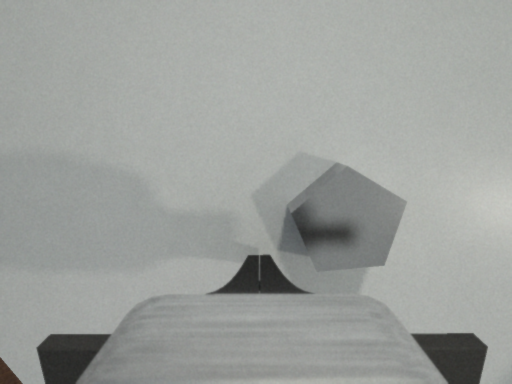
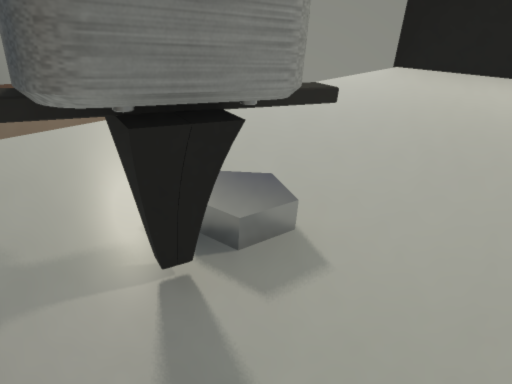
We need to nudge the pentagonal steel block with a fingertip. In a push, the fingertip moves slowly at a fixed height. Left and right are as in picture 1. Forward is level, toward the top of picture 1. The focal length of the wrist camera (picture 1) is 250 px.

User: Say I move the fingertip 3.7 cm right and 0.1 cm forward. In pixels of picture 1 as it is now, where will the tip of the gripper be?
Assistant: [329, 259]

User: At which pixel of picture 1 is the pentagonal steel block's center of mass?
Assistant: [343, 219]

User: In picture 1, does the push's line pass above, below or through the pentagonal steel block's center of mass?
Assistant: Below it

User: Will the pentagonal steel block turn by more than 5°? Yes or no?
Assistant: Yes

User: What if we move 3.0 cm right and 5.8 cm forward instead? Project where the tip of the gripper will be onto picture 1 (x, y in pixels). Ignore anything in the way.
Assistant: [321, 151]

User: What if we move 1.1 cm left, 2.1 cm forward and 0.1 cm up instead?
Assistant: [238, 224]
